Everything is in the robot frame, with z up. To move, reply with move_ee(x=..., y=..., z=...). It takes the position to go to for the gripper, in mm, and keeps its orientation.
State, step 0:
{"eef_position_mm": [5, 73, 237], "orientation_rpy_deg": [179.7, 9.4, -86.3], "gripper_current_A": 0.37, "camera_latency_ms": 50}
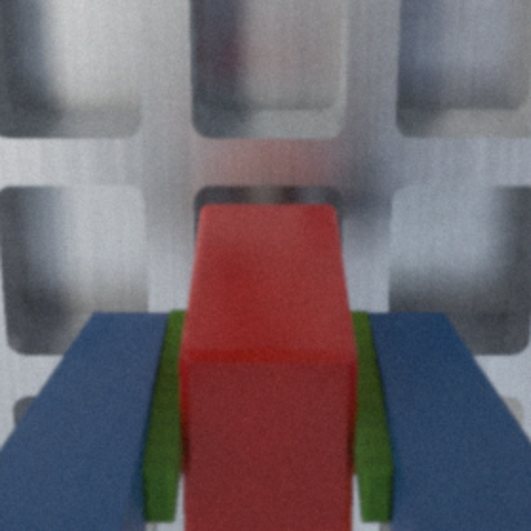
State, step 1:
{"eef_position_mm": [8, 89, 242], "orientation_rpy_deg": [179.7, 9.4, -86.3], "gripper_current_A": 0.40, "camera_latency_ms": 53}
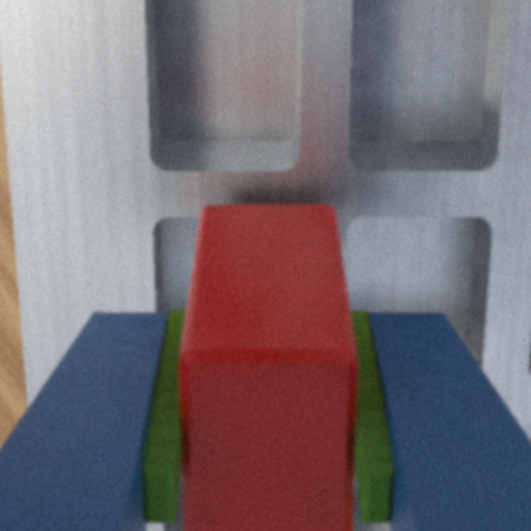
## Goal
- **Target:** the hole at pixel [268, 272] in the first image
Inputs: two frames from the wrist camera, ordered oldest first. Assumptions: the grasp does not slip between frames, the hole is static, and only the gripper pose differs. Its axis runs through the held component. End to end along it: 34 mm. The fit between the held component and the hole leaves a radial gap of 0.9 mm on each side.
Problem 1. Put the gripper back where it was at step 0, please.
move_ee(x=5, y=73, z=237)
